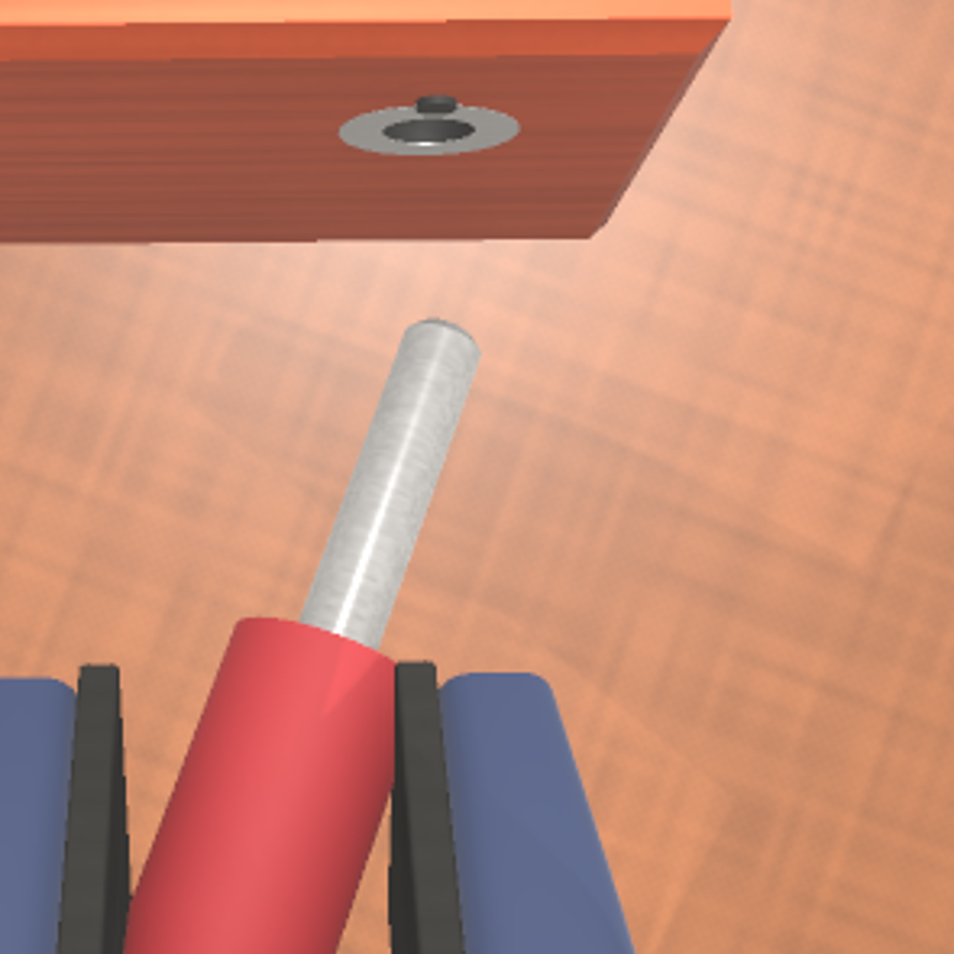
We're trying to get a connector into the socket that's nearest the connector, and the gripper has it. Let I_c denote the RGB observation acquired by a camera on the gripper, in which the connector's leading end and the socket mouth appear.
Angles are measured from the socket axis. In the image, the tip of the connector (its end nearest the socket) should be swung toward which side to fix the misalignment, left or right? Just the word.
left

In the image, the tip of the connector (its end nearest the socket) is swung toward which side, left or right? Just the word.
right

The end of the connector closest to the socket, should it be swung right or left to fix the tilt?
It should be swung left.

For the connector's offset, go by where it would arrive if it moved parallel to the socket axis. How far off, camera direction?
1.4 mm too far from the camera.

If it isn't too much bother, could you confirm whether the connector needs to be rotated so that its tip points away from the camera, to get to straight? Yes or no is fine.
No

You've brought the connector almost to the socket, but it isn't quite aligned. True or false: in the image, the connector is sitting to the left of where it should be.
False
